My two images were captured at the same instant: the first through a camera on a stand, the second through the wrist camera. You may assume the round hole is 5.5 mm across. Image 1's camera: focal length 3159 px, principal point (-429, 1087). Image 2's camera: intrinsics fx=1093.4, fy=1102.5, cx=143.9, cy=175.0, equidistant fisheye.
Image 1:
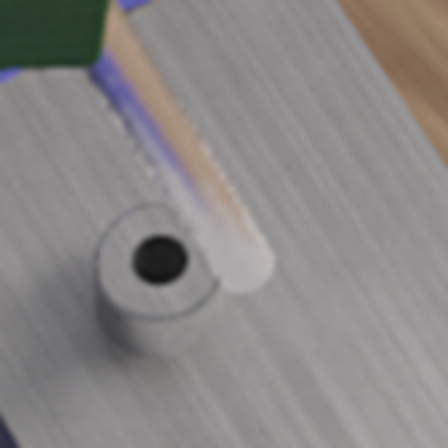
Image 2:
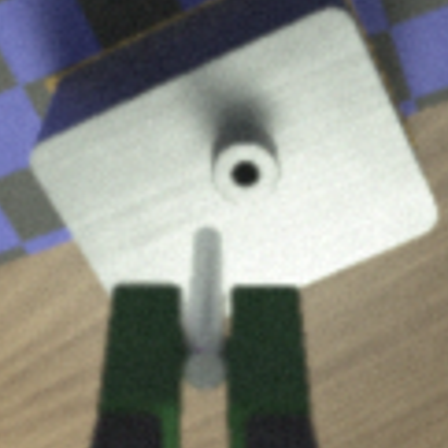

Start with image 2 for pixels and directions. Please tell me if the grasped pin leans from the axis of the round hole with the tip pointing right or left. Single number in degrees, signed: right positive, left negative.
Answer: -0.5
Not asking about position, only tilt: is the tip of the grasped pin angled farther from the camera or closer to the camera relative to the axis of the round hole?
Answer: farther
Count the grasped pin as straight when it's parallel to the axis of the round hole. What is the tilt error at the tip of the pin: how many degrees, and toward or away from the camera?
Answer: 17.6° away from the camera
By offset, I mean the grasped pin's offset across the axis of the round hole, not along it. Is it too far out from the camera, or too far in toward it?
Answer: Too far out from the camera, 7.1 mm.
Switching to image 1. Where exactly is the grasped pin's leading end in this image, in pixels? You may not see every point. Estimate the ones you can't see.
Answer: (247, 268)
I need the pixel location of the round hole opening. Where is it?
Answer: (159, 260)
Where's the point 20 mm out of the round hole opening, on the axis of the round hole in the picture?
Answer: (164, 155)
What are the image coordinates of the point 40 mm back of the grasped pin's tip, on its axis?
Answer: (115, 61)
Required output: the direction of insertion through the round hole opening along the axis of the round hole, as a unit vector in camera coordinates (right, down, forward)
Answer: [0.16, 0.21, 0.96]
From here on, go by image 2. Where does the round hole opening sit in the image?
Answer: (245, 174)
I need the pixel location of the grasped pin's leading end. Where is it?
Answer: (207, 239)
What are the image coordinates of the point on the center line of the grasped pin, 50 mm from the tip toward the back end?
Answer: (206, 318)
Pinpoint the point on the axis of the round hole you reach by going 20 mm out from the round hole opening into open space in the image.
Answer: (248, 228)
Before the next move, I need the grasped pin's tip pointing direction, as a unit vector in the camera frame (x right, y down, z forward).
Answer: [0.06, -0.15, 0.99]
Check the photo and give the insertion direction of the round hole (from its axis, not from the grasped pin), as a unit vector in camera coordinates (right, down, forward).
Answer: [0.06, -0.44, 0.90]
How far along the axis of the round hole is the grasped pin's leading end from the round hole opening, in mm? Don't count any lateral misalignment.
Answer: 10.3 mm
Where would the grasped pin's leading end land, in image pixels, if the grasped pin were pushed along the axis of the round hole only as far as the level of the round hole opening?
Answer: (207, 211)
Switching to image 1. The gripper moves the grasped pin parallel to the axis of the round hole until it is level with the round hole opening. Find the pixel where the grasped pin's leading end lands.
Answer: (242, 319)
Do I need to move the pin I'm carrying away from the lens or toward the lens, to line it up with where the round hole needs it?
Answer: I need to move it away from the lens.
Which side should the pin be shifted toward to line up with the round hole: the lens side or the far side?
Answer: the far side
